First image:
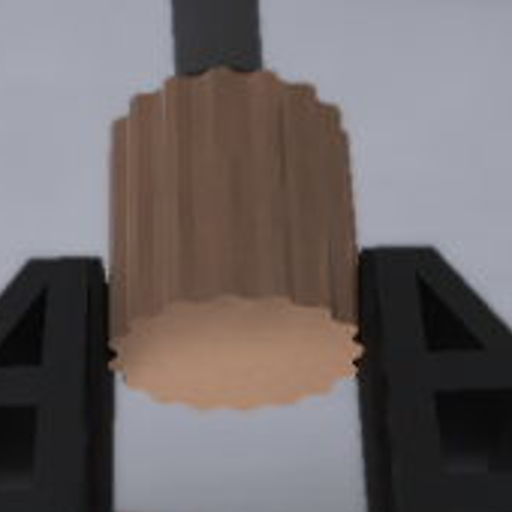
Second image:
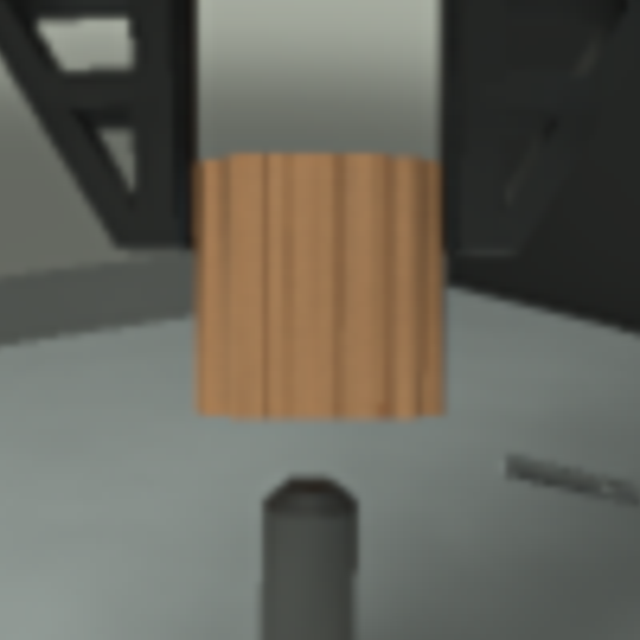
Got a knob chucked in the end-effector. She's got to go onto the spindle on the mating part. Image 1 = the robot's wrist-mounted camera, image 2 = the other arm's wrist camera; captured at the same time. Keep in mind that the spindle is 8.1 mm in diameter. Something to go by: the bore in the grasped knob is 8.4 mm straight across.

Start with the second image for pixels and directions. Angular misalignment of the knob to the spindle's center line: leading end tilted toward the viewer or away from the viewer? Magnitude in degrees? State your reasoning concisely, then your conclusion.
If it were straight, the knob would be seen about 75° from end-on
It's seen about 87° from end-on
Its rear end leans 87 - 75 = 12° away from the viewer, so its leading end points toward the viewer
Answer: 12 deg toward

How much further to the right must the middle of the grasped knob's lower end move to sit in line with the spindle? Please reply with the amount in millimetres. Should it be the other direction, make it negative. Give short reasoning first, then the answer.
Leading end at [318, 412], spindle at [311, 483]
Gap along the axis ≈ 5.3 mm
Pushed straight on, it lands at [317, 472]
Its miss has a component of 5.5 px to the right
Scale that way ≈ 11.99 px/mm
Offset = 5.5 / 11.99 = 0.5 mm
Answer: -0.5

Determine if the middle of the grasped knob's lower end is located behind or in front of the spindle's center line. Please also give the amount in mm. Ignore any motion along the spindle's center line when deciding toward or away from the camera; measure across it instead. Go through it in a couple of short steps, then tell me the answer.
The second image: leading end at [318, 412], spindle at [311, 483]
The first image: leading end at [228, 143], spindle at [220, 104]
Let g be the gap along the axis, d the offset away from the second image's camera, and s the offset to the right in the second image
s ≈ 0.5 mm
In the second image it looks 6.0 mm out along the axis: 0.96 g + 0.3 d = 6.0
In the first image it looks 3.3 mm out along the axis: 0.9 g - 0.44 d = 3.3
Solving: g = 5.2 mm, d = 3.2 mm
Answer: 3.2 mm behind

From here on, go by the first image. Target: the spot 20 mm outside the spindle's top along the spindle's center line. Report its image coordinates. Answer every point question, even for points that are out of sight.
[233, 317]

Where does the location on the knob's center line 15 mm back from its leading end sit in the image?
[234, 294]

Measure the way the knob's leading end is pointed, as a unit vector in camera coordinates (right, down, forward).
[-0.04, -0.90, 0.44]

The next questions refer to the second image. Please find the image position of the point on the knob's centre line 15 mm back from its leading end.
[319, 234]

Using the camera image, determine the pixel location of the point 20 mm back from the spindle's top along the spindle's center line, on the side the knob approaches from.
[317, 244]

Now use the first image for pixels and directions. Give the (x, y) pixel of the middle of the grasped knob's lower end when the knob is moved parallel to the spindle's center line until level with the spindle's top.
[225, 88]
